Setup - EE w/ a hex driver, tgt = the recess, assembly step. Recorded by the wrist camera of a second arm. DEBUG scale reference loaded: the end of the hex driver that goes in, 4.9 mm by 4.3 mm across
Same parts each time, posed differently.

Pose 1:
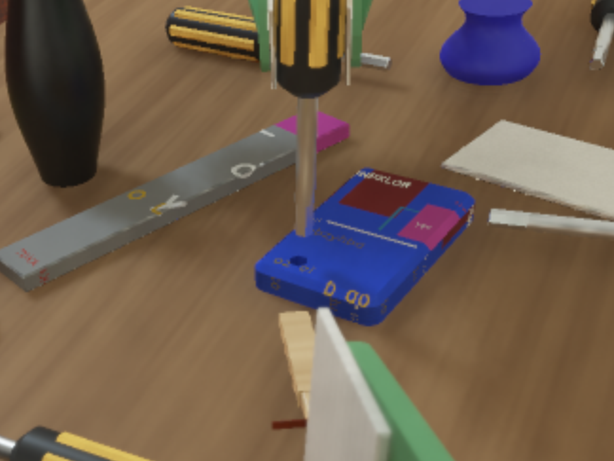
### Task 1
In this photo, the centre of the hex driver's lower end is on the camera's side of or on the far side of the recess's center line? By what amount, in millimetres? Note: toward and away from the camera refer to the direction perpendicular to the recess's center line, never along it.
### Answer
camera's side, 1 mm
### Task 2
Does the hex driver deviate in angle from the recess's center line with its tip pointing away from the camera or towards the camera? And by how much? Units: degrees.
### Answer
away, 5°
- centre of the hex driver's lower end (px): [303, 232]

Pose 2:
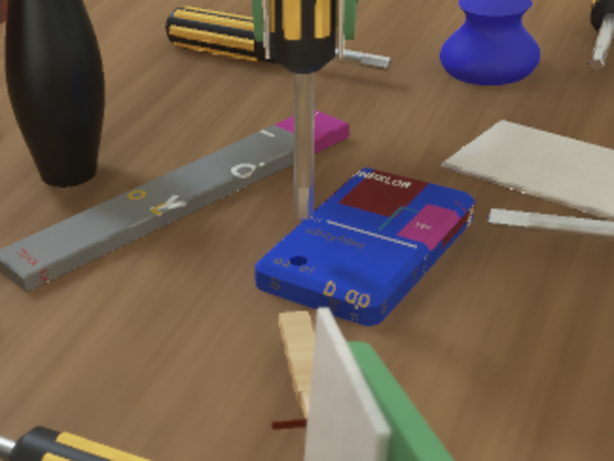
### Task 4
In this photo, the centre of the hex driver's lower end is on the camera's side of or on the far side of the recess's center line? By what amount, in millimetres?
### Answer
far side, 4 mm
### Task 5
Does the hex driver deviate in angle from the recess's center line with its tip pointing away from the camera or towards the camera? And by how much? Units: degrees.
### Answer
0°
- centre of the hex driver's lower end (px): [303, 216]

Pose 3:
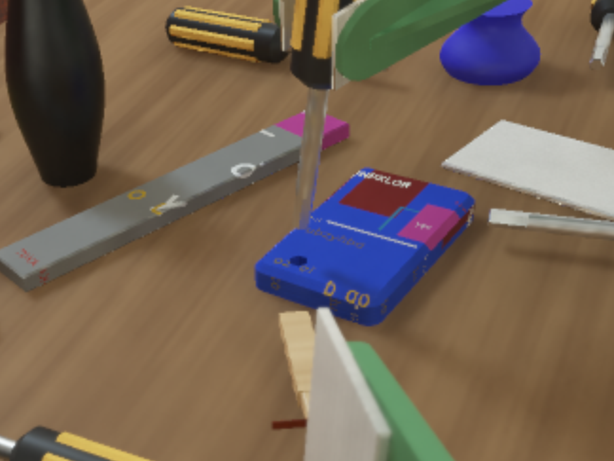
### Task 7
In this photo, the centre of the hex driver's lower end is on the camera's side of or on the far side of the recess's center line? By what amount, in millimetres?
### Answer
far side, 1 mm
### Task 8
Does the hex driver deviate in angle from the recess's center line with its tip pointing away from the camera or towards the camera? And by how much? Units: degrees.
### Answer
away, 4°
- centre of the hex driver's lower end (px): [300, 225]

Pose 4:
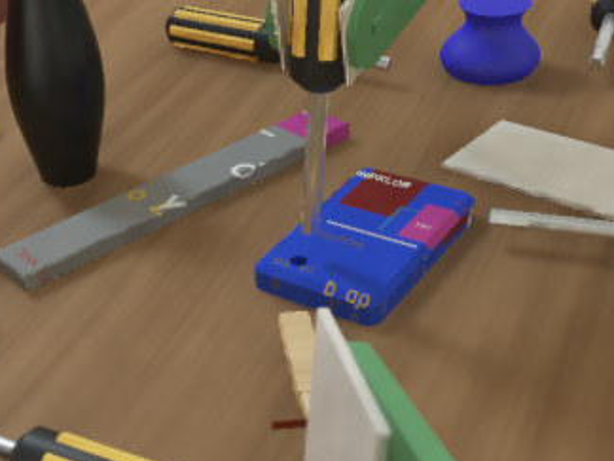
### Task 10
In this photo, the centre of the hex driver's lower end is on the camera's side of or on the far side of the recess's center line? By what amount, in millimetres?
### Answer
far side, 3 mm
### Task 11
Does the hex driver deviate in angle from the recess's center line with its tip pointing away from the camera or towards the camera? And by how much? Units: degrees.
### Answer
away, 1°
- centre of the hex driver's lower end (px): [310, 231]

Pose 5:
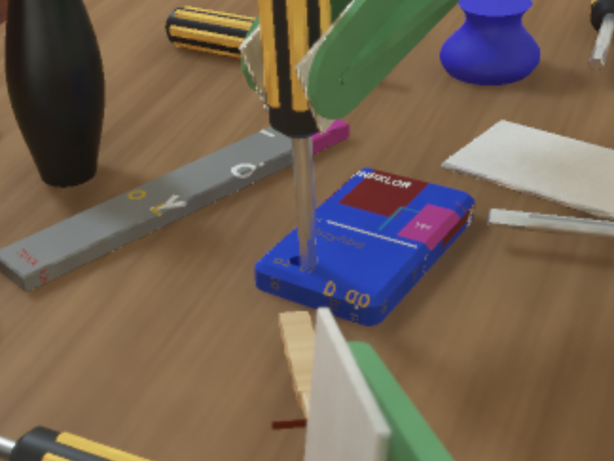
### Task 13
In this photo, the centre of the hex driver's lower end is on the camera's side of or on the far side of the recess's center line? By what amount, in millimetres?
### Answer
camera's side, 2 mm
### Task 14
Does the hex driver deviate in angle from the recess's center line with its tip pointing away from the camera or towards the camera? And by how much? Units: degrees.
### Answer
away, 6°
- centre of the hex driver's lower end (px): [308, 263]

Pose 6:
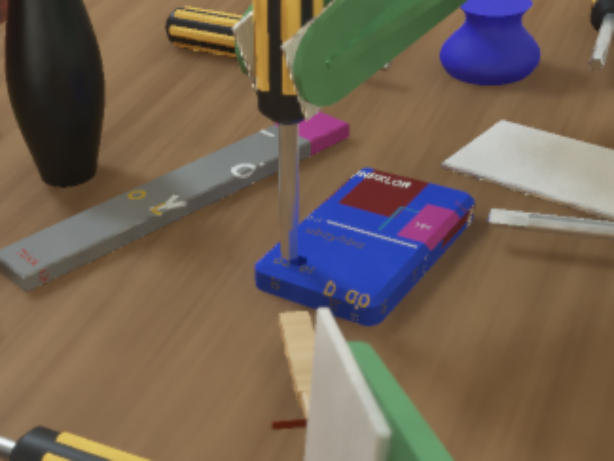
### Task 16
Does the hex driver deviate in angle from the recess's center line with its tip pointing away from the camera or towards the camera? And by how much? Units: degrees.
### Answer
away, 3°
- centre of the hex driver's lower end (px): [289, 255]

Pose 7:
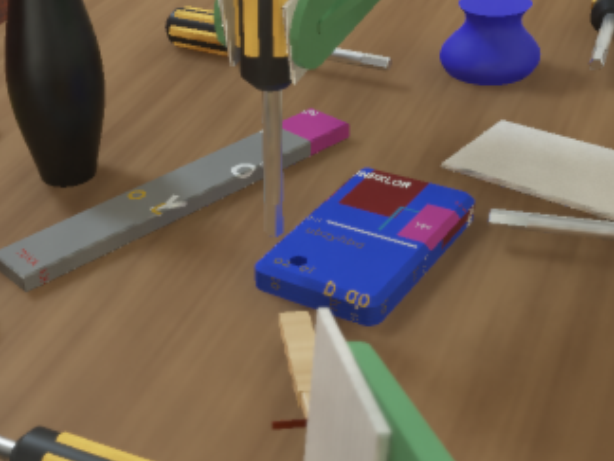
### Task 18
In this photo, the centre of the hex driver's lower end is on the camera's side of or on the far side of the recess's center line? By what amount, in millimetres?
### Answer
camera's side, 2 mm
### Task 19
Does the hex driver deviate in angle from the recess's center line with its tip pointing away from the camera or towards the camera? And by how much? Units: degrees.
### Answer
0°
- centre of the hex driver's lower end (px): [273, 233]

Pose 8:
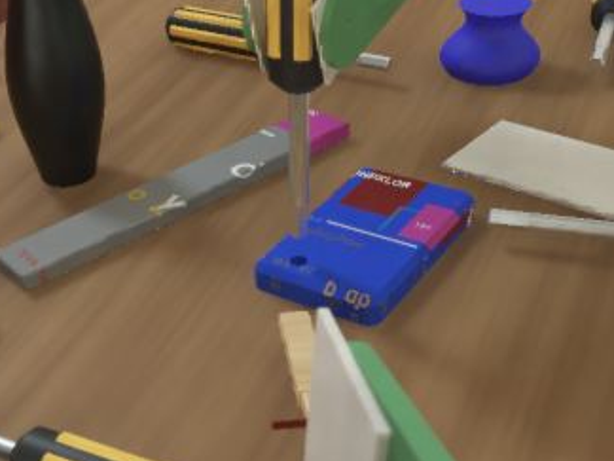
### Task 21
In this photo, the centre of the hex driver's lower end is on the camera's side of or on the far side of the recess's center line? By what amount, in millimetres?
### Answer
0 mm
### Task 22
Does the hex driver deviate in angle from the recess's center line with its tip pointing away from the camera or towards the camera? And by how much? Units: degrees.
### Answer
0°
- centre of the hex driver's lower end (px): [298, 234]
